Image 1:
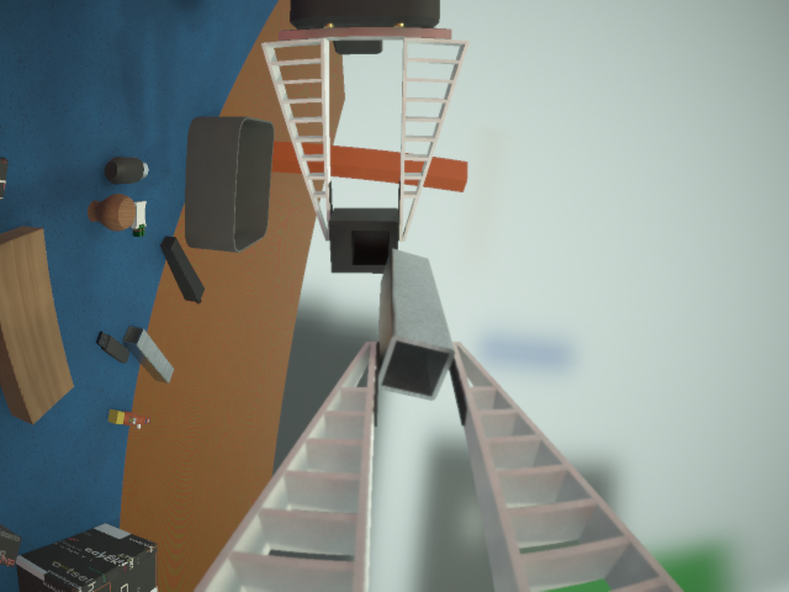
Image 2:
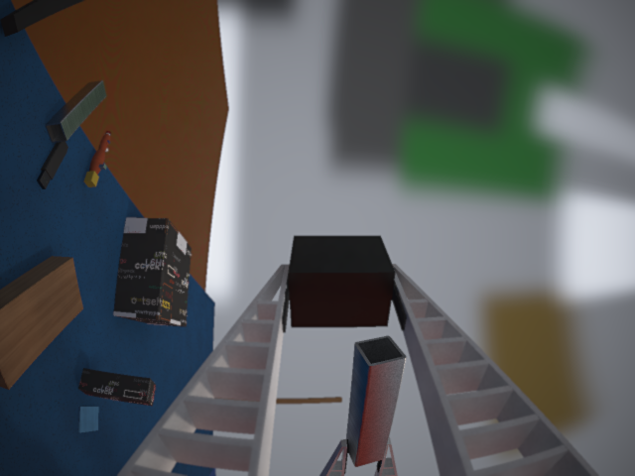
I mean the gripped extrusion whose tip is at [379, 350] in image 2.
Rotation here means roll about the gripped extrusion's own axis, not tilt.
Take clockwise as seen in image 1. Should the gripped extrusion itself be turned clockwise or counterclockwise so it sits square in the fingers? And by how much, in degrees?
counterclockwise, 16°
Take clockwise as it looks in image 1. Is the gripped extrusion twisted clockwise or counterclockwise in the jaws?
clockwise
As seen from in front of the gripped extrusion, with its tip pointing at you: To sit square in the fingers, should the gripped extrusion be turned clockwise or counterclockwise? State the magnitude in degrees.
clockwise, 16°
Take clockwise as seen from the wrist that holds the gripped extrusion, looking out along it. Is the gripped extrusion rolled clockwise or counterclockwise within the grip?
clockwise
